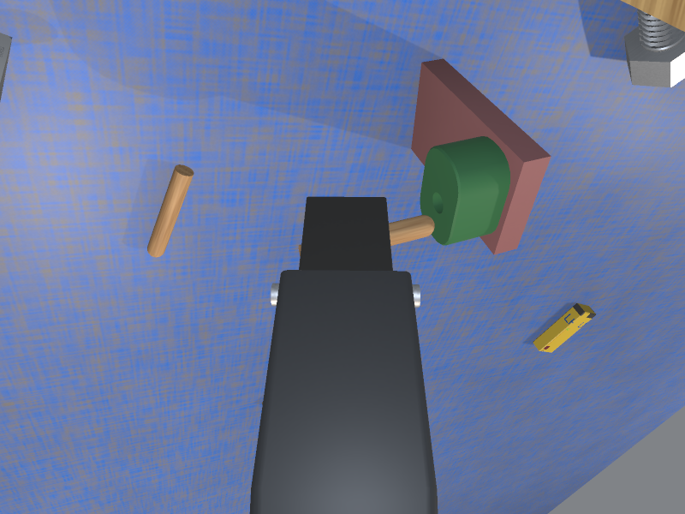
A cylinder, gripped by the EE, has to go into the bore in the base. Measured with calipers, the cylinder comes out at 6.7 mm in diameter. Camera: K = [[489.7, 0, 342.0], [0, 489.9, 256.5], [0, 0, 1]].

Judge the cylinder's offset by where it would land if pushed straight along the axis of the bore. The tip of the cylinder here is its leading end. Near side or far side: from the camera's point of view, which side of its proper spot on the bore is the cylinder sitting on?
Near side

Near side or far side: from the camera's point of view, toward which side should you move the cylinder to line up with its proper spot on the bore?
Far side

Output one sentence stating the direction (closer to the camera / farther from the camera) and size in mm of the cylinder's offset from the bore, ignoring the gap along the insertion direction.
The cylinder is 6.3 mm closer to the camera.

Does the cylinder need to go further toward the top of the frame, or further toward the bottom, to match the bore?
Further toward the top
